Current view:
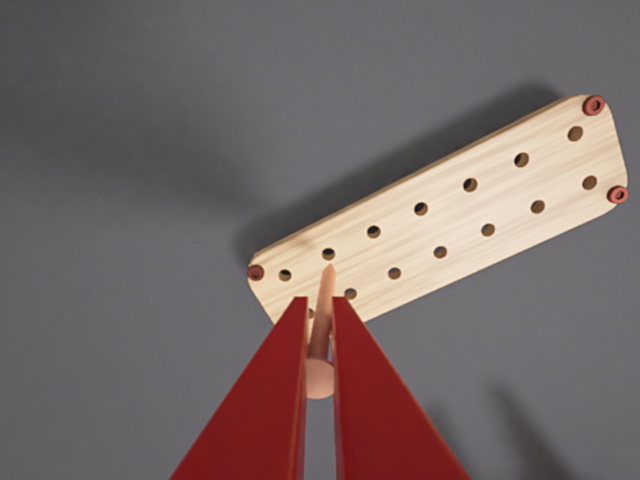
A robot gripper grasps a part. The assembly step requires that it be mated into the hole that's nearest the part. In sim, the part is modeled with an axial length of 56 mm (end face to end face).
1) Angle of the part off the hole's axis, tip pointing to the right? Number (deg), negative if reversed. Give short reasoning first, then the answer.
Tip at (330, 263)
50 mm back along its center line: (316, 361)
If it were straight, that would be at (336, 348)
The difference has a component of 20.8 px to the left
At about 4.37 px/mm, that's 20.8 / 4.37 = 4.8 mm
Its back end leans asin(4.8 / 50) = 6° that way, so its tip points to the right
Answer: +6
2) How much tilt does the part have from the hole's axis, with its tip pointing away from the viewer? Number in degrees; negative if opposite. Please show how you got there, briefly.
If it were straight, the part would be seen about 23° from end-on
It's seen about 27° from end-on
Its back end leans 27 - 23 = 4° away from the viewer, so its tip points toward the viewer
Answer: -4
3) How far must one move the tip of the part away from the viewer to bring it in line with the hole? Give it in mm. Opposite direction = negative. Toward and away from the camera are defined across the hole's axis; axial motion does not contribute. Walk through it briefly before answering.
Tip at (330, 263), hole at (328, 254)
Gap along the axis ≈ 10.1 mm
Pushed straight in, it lands at (329, 253)
Its miss has a component of 0.6 px toward the viewer
Scale that way ≈ 2.46 px/mm
Offset = 0.6 / 2.46 = 0.2 mm
Answer: +0.2
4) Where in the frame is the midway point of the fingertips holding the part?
(320, 316)
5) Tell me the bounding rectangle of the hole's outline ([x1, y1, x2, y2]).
[321, 247, 335, 261]
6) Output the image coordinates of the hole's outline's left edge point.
(321, 254)
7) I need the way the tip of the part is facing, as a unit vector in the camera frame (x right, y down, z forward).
[0.09, -0.39, 0.92]
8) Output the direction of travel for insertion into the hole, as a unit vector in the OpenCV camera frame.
[0.00, -0.32, 0.95]
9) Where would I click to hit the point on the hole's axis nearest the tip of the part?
(329, 264)
